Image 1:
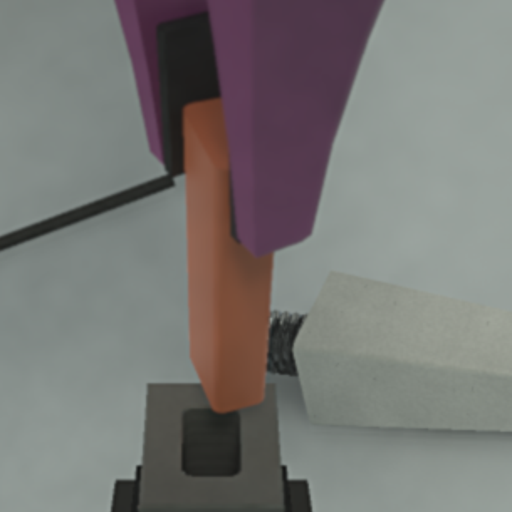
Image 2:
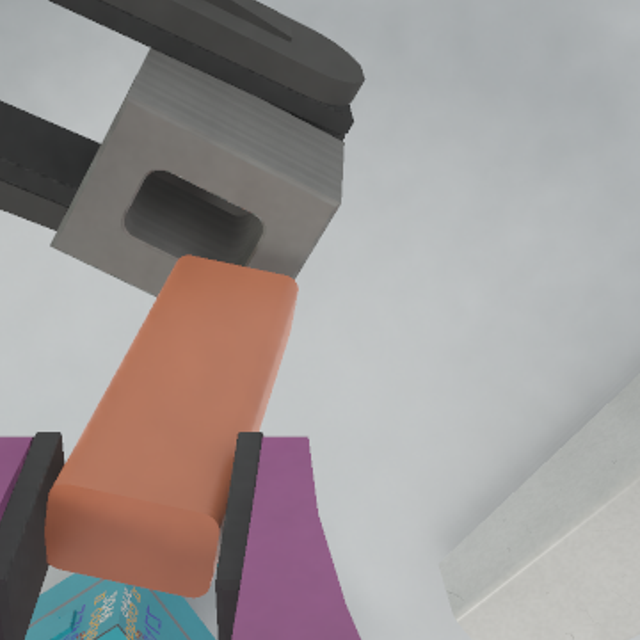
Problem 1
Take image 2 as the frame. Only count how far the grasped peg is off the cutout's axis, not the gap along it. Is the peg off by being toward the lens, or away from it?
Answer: Away from the lens, 3 mm.
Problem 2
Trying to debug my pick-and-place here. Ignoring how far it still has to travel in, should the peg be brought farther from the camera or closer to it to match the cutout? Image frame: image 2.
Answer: Closer
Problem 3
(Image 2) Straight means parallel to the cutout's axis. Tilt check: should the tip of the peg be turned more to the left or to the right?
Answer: left
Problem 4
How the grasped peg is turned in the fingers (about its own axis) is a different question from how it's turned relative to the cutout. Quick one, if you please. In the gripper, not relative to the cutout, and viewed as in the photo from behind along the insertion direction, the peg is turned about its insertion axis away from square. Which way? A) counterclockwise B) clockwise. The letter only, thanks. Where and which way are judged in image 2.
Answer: B
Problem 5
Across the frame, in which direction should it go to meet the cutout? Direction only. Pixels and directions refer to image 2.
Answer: left
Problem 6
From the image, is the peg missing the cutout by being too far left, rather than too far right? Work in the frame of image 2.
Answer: No
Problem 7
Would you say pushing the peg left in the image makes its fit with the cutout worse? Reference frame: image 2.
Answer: No
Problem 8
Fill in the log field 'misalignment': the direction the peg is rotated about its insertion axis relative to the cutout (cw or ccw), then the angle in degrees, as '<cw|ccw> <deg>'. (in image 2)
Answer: ccw 19
